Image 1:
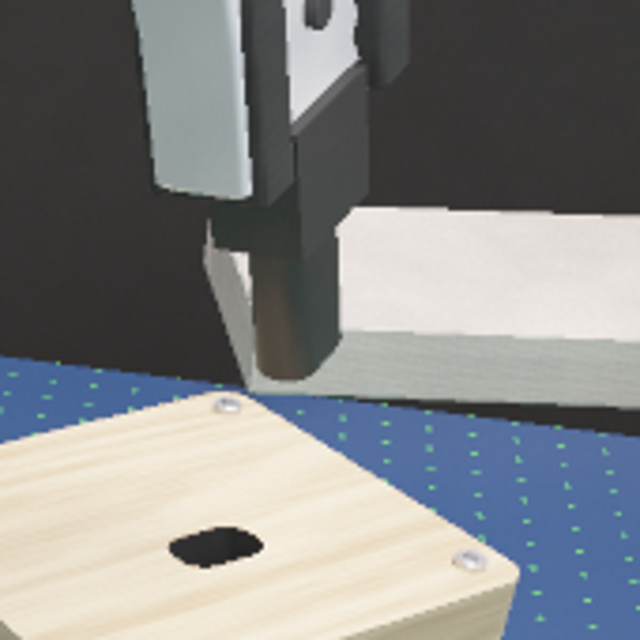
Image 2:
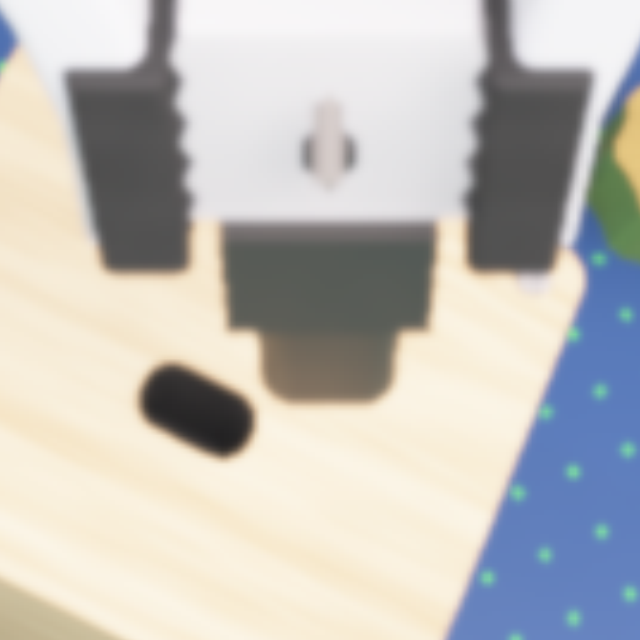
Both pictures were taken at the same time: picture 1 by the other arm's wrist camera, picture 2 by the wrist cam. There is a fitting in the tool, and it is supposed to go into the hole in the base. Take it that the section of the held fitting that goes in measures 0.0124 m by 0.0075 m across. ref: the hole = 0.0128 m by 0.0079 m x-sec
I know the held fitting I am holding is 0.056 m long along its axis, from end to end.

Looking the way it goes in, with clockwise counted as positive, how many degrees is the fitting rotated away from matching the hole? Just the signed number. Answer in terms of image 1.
-23
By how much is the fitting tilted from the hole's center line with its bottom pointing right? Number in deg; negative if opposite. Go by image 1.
12
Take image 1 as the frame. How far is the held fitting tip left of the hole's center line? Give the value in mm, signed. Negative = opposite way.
-6.0
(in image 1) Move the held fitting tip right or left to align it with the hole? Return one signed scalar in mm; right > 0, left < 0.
-6.0
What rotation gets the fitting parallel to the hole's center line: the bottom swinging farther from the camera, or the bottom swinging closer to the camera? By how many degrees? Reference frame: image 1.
Closer, 10°
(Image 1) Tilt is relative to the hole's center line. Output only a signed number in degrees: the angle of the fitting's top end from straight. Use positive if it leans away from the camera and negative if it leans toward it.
-10
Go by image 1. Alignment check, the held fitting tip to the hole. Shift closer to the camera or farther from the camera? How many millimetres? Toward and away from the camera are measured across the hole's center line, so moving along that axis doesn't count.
Closer, 5.7 mm
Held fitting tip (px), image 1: [299, 354]
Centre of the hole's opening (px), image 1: [215, 546]
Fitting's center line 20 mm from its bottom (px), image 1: [290, 206]
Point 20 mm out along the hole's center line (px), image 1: [239, 404]
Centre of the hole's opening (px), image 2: [197, 410]
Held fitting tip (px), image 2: [328, 370]
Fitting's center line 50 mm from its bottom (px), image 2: [328, 45]
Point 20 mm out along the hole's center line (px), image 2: [235, 345]
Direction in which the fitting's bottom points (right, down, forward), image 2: [0.01, 0.51, 0.86]
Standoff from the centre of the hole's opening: 24.9 mm
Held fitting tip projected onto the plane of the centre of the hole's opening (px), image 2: [270, 448]
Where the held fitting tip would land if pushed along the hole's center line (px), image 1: [266, 532]
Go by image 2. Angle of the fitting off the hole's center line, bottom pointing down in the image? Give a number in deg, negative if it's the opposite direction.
7
